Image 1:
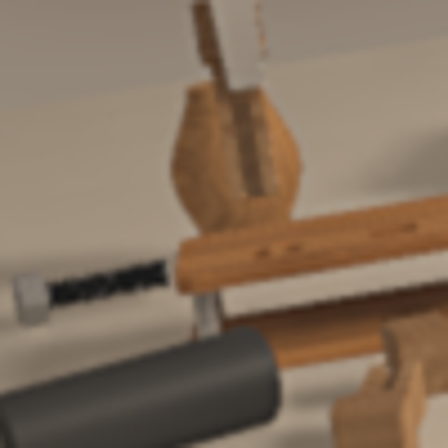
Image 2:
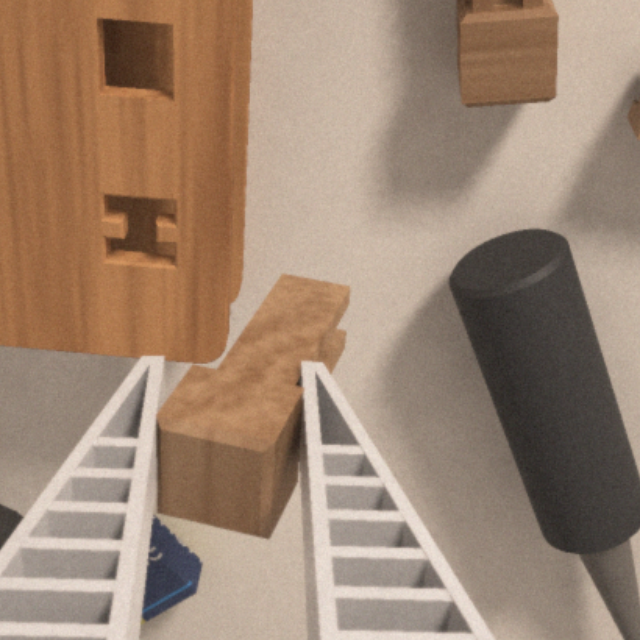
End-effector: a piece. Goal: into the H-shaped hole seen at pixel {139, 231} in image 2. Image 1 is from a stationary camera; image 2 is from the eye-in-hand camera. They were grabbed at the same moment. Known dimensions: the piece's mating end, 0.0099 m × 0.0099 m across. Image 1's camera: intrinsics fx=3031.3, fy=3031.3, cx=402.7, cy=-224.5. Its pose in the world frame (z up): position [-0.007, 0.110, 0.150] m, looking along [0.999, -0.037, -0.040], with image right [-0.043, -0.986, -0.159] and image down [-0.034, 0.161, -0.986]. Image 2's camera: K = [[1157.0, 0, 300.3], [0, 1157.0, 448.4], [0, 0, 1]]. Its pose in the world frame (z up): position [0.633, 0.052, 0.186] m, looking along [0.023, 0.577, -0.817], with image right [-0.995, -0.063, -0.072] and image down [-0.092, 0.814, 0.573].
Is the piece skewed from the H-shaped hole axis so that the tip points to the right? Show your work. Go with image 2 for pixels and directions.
Tip at (314,311)
30 mm back along its center line: (247,423)
If it were straight, that would be at (298,429)
The difference has a component of 50.4 px to the left
At about 8.27 px/mm, that's 50.4 / 8.27 = 6.1 mm
Its back end leans asin(6.1 / 30) = 12° that way, so its tip points to the right
Final answer: Yes

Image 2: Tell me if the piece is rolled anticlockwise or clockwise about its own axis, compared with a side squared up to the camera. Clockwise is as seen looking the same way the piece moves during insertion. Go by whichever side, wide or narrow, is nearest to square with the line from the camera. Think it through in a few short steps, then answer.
Across its tip, its midline runs from (280,304) to (347,317)
Square to the camera, that would run from (284,293) to (343,329)
So it's rolled about 23° anticlockwise
Final answer: Anticlockwise
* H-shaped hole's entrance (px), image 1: (276,249)
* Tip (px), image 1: (255,197)
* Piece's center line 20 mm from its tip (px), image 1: (240,104)
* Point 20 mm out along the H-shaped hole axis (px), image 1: (262,161)
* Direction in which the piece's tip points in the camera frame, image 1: [0.17, 0.97, -0.17]
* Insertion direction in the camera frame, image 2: [0.07, -0.57, 0.82]
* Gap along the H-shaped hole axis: 17.1 mm
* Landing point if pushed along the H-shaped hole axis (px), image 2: (321,258)
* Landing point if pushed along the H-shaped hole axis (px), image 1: (268,276)

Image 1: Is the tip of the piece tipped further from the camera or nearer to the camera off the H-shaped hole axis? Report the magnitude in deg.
Nearer, 12°

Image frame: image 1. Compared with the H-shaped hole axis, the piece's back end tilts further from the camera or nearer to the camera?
Further
